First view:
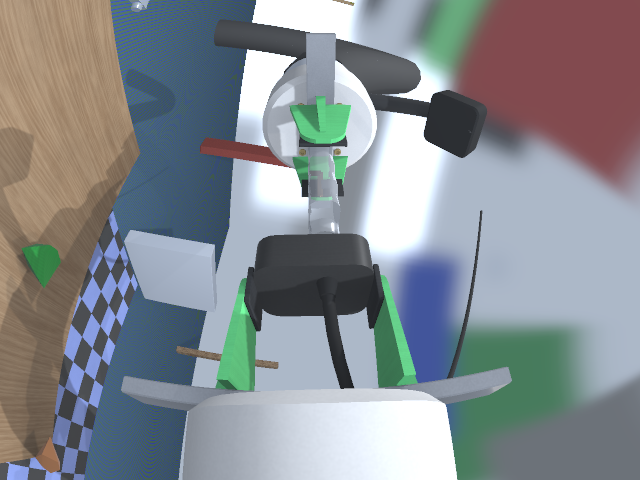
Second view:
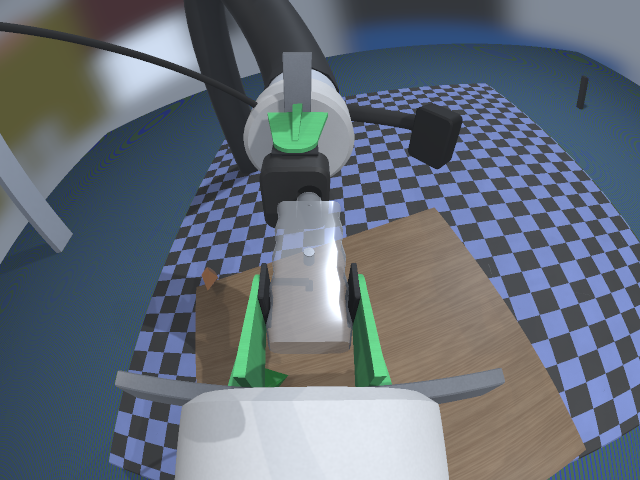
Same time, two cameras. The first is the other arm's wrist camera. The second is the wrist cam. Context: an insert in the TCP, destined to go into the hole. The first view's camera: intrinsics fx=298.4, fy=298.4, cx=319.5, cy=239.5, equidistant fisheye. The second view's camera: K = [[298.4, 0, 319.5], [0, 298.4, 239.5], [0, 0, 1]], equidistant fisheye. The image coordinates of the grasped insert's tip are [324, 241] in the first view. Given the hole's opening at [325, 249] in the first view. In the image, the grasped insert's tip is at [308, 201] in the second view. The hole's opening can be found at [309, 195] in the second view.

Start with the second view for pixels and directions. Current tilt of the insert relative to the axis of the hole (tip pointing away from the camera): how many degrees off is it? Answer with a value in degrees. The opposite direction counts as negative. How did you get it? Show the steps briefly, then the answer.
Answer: Tip at [308, 201]
50 mm back along its center line: [309, 285]
If it were straight, that would be at [309, 285]
The difference has a component of 0.0 px nearer to the camera
At about 1.4 px/mm, that's 0.0 / 1.4 = 0.0 mm
Its tail end leans asin(0.0 / 50) = 0° that way
Answer: 0
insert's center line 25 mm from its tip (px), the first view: [322, 201]
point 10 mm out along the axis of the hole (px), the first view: [324, 230]
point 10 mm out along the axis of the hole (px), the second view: [309, 208]
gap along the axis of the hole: 4.3 mm
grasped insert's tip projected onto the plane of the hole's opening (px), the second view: [308, 195]
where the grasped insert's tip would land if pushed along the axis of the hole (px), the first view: [325, 249]
